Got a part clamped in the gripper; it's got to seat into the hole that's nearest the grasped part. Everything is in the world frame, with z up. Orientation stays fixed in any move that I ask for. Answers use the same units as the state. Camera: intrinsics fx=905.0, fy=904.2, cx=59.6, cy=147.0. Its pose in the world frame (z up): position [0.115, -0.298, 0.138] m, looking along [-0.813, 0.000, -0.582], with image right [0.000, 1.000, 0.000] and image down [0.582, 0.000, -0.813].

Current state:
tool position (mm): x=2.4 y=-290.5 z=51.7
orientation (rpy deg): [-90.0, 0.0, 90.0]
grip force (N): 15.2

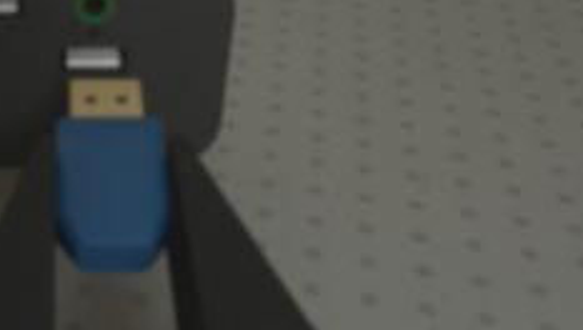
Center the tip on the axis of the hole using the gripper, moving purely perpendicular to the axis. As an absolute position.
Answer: x=2.4 y=-292.1 z=50.9
